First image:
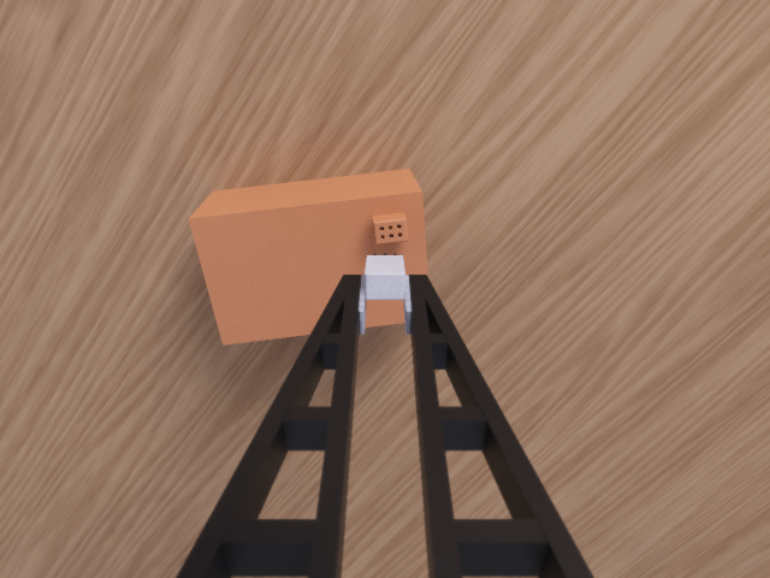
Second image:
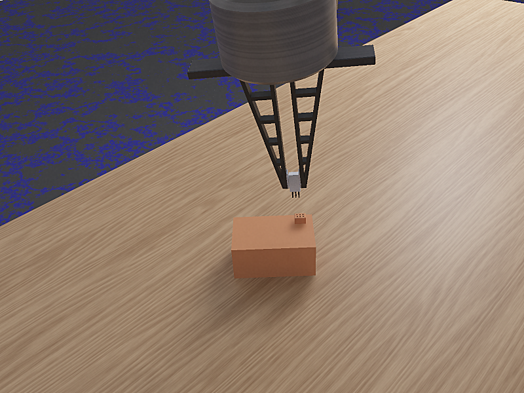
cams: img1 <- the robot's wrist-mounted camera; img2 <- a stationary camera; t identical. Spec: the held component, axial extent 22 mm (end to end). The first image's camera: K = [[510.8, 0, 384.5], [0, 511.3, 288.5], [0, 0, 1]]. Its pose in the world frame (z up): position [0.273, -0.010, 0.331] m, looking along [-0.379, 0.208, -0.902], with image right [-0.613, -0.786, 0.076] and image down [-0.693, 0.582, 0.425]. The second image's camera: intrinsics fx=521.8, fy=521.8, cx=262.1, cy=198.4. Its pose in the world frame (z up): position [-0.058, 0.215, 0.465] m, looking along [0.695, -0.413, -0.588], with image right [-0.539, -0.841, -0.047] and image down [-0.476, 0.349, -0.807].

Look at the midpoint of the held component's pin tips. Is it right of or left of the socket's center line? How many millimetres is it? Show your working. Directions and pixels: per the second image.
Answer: Tip at [296, 196], socket at [300, 215]
Gap along the axis ≈ 20.1 mm
Pushed straight in, it lands at [296, 215]
Its miss has a component of 3.9 px left
Scale that way ≈ 1.18 px/mm
Offset = 3.9 / 1.18 = 3.3 mm
Answer: 3.3 mm left
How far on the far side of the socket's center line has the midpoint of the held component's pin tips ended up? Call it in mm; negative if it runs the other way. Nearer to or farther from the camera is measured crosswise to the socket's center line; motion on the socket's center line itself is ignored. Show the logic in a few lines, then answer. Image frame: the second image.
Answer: The second image: tip at [296, 196], socket at [300, 215]
The first image: tip at [385, 260], socket at [390, 232]
Let g be the gap along the axis, d the offset away from the second image's camera, and s the offset to the right in the second image
s ≈ -3.3 mm
In the second image it looks 15.5 mm out along the axis: 0.79 g + 0.62 d = 15.5
In the first image it looks 6.5 mm out along the axis: 0.33 g - 0.92 d + 0.2 s = 6.5
Solving: g = 20.1 mm, d = -0.6 mm
Answer: -0.6
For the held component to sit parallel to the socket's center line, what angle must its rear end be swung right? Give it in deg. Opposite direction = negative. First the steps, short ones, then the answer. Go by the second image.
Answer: Tip at [296, 196]
20 mm back along its center line: [294, 175]
If it were straight, that would be at [295, 176]
The difference has a component of 1.8 px left
At about 1.24 px/mm, that's 1.8 / 1.24 = 1.5 mm
Its rear end leans asin(1.5 / 20) = 4° that way, so its tip points right
Answer: 4
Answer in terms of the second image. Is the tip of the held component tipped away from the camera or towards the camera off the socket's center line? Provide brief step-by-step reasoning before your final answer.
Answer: If it were straight, the held component would be seen about 54° from end-on
It's seen about 61° from end-on
Its rear end leans 61 - 54 = 7° away from the camera, so its tip points towards the camera
Answer: Towards
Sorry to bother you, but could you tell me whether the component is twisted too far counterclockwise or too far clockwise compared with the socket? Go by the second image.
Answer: Clockwise
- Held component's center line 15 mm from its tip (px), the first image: [385, 277]
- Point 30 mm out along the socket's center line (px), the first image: [401, 273]
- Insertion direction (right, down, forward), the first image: [-0.08, -0.42, 0.90]
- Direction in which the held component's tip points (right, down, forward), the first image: [0.00, -0.32, 0.95]
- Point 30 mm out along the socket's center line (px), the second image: [299, 186]
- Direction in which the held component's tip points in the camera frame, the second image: [0.11, 0.87, 0.48]
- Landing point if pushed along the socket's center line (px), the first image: [379, 234]
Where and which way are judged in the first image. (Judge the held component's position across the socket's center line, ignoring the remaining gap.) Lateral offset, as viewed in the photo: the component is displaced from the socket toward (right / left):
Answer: Left
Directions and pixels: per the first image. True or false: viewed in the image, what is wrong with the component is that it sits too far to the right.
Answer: False
